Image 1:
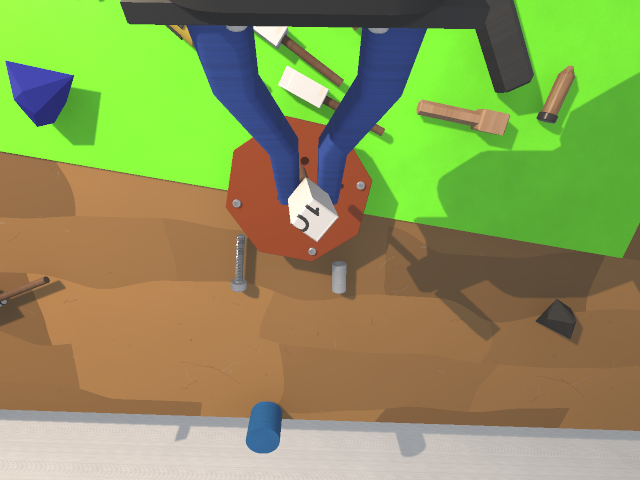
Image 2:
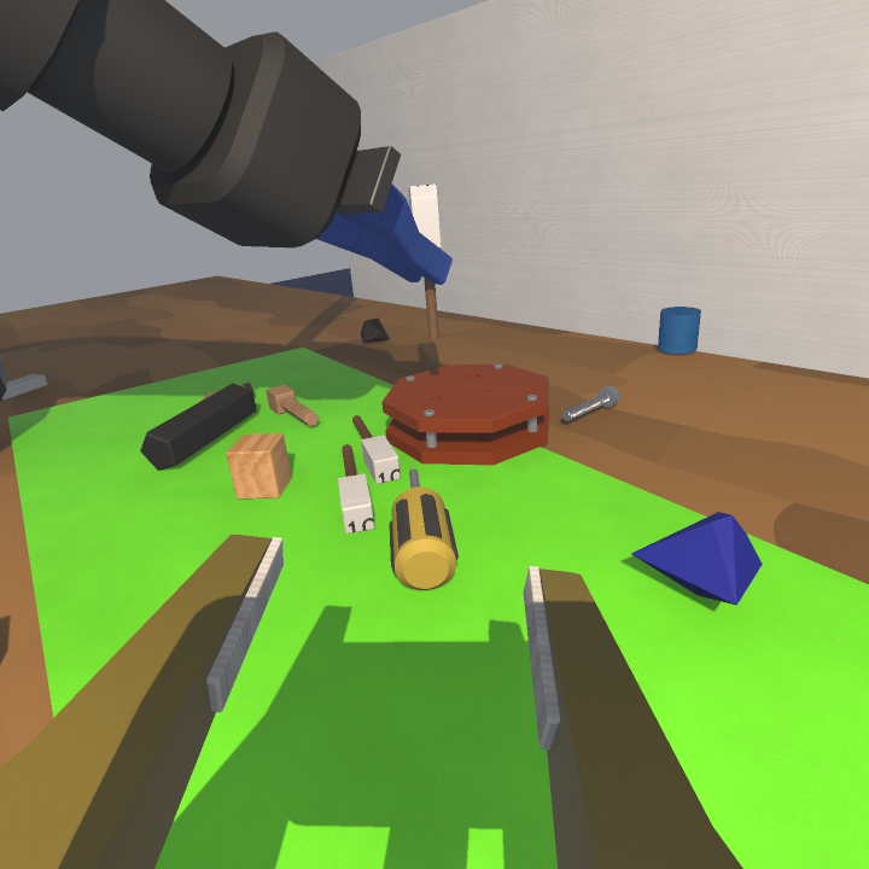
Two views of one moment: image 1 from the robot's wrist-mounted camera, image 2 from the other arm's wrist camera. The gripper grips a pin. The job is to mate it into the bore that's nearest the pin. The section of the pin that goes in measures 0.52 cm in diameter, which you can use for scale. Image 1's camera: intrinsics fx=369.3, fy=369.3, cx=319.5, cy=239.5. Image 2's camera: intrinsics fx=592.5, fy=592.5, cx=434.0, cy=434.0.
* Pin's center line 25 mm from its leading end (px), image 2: (430, 287)
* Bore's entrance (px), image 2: (435, 398)

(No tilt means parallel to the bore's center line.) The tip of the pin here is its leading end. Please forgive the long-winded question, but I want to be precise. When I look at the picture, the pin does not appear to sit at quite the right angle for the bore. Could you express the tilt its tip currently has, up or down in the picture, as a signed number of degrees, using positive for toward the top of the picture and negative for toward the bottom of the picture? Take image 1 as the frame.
+5.0°
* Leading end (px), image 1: (300, 170)

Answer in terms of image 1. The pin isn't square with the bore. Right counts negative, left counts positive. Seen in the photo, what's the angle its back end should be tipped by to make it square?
5.3°

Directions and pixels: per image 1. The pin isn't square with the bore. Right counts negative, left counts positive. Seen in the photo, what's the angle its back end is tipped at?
-5.3°
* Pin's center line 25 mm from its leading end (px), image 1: (304, 184)
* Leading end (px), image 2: (434, 338)
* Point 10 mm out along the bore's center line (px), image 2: (434, 380)
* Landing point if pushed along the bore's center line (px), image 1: (302, 162)
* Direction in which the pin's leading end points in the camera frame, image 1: [-0.12, -0.42, 0.90]
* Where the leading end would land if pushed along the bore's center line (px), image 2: (438, 398)

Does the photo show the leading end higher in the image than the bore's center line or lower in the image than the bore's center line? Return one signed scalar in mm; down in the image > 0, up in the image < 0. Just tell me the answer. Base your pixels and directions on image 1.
0.5
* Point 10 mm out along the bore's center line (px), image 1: (304, 163)

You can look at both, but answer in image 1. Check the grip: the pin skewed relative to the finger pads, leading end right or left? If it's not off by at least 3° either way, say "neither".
Left
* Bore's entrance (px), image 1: (304, 161)
